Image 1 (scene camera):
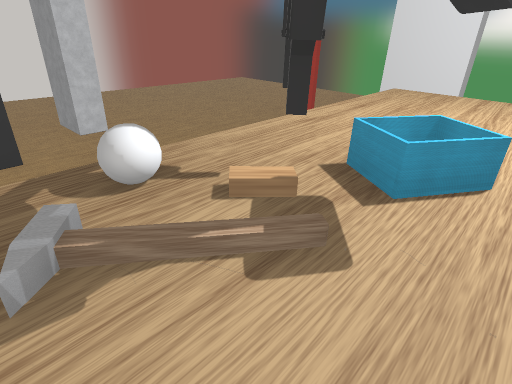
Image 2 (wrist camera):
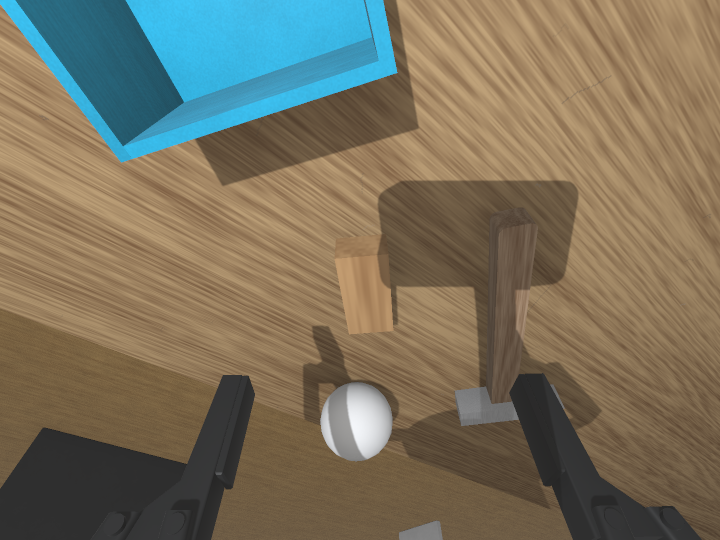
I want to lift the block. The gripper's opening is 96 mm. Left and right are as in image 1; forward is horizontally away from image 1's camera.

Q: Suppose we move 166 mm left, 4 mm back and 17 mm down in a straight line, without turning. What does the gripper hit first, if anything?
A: Nothing
